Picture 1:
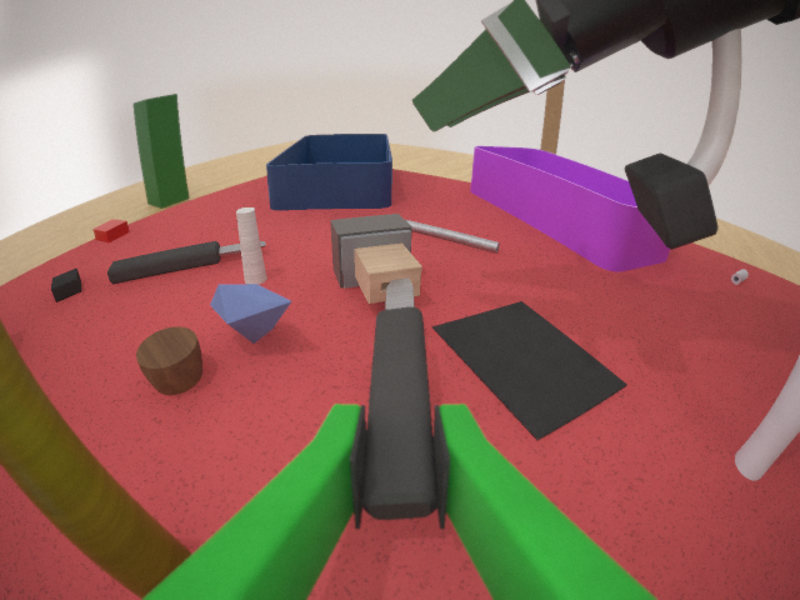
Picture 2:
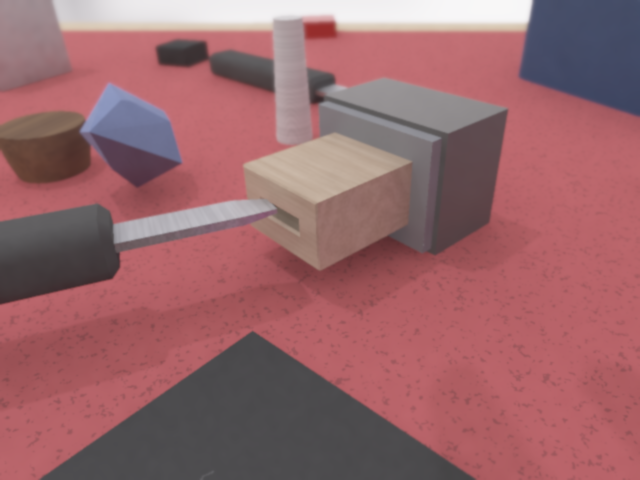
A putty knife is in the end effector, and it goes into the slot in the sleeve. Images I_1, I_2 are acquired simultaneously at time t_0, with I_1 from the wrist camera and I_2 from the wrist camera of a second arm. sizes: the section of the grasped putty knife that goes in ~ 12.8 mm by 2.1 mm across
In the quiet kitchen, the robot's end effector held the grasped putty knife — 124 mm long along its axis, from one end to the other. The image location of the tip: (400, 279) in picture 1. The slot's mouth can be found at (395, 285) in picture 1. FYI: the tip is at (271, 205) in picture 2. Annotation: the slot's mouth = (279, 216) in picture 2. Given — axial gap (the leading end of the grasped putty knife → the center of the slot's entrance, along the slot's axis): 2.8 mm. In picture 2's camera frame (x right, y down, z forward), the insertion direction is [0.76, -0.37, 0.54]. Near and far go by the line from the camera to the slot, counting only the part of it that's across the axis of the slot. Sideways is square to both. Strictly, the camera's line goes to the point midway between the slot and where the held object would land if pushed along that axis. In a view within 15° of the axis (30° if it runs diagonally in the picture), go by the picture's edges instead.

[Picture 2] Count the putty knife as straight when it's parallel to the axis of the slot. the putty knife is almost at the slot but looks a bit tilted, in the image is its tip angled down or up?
its tip is angled down.

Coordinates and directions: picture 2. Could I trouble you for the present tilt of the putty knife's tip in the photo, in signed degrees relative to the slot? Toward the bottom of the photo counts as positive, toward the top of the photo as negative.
+11°

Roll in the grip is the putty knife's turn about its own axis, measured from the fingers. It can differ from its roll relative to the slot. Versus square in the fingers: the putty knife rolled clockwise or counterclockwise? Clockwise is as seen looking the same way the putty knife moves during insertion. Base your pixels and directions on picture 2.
Counterclockwise

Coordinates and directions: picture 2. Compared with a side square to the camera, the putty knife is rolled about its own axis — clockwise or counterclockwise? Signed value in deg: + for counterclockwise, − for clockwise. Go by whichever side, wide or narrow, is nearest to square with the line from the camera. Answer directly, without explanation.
-19

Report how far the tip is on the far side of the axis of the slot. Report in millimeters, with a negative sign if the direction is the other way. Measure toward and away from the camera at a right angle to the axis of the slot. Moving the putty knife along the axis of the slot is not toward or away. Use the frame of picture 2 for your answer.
-3.7

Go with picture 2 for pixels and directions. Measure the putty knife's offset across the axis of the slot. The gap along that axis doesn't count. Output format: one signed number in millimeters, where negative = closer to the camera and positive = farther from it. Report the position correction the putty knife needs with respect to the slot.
3.7

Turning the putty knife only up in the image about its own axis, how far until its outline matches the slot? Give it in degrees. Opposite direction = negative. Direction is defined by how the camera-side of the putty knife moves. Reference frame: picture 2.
-10

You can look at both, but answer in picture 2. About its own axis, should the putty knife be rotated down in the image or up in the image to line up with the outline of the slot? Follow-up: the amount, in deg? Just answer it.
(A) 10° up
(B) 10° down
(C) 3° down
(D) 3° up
B

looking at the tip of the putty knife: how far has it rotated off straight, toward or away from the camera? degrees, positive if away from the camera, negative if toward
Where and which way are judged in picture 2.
-16°

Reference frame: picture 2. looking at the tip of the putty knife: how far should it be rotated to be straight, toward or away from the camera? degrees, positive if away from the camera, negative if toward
+16°

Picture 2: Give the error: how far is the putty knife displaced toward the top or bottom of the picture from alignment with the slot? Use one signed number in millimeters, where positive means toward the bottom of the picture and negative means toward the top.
-3.0 mm

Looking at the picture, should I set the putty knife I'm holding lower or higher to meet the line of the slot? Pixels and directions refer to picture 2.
lower
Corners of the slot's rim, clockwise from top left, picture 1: (382, 284), (408, 280), (408, 286), (382, 290)
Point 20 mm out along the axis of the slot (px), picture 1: (408, 305)
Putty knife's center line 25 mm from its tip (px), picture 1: (400, 306)
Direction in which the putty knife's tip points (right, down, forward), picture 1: [0.00, -0.52, 0.86]
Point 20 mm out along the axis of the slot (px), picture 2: (207, 246)
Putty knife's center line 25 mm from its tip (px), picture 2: (162, 228)
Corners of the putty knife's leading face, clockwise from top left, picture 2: (266, 198), (276, 208), (277, 213), (267, 202)
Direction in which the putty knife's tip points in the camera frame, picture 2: [0.93, -0.22, 0.30]
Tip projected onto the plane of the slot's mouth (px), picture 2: (281, 201)
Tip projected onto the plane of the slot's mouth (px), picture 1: (398, 277)

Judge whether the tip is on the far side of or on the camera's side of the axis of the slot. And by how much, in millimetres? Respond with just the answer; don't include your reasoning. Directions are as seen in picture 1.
3.1 mm to the camera's side

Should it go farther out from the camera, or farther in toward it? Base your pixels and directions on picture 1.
Farther out from the camera, 3.1 mm.
